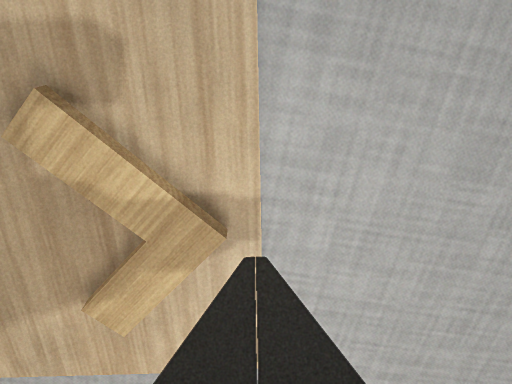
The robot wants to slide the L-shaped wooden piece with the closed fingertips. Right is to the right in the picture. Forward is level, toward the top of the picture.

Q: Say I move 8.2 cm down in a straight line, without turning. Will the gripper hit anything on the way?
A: Yes
